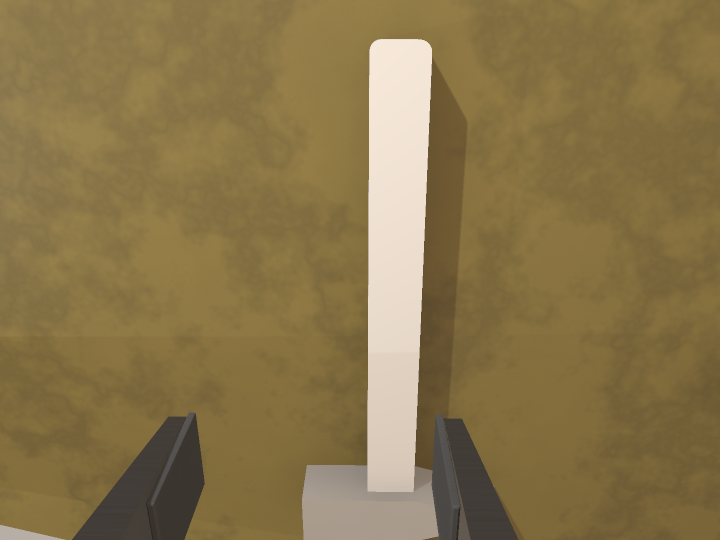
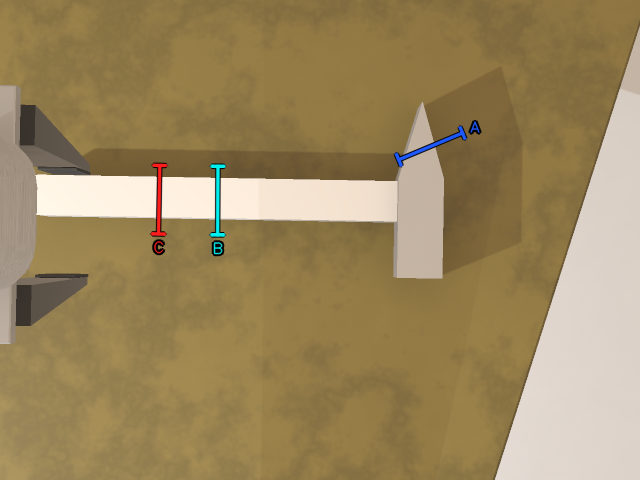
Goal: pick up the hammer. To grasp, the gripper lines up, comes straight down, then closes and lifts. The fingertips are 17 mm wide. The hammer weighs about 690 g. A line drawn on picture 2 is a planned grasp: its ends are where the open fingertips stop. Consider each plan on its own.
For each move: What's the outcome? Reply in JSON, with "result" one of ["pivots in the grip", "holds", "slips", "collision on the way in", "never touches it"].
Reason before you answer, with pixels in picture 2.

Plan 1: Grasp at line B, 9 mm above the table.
Open fingertips: [217, 234] and [217, 166]
Way in: clear.
The fingers overlap it by 13 mm from their tips.
Width at the pads: 26 mm
Once gripped, the pads press on it head-on.
Weight: about 690 g
Center of mass: [393, 207], 117 mm horizontally from the middle of where it's gripped
That's more twist than the pads can resist.
Answer: {"result": "pivots in the grip"}

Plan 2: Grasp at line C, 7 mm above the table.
Open fingertips: [158, 233] and [159, 165]
Way in: clear.
The fingers overlap it by 15 mm from their tips.
Width at the pads: 26 mm
Once gripped, the pads press on it head-on.
Weight: about 690 g
Center of mass: [393, 207], 157 mm horizontally from the middle of where it's gripped
That's more twist than the pads can resist.
Answer: {"result": "pivots in the grip"}
